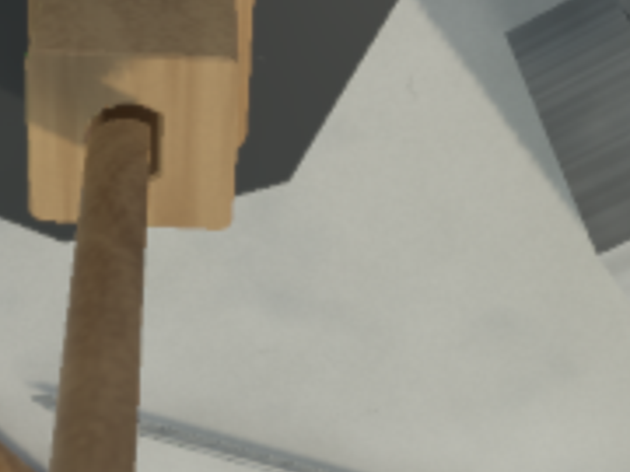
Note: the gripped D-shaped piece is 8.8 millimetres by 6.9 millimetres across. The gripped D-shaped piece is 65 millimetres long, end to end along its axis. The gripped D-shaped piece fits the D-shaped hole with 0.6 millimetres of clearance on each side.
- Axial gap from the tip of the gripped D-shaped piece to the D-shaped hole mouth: 3.4 mm
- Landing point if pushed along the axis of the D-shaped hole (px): (128, 132)
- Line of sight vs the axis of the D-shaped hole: 37°
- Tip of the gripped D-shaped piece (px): (126, 151)
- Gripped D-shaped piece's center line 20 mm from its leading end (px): (116, 293)

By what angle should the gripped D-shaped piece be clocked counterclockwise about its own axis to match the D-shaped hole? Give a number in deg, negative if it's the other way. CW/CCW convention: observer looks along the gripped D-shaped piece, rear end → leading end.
1
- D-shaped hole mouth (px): (130, 144)
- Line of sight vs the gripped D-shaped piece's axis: 40°
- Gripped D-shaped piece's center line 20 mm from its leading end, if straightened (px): (113, 285)

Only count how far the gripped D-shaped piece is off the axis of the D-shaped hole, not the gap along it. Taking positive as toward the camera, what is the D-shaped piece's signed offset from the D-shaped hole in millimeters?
+1.5 mm

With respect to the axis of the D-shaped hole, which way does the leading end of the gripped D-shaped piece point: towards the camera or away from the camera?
Towards
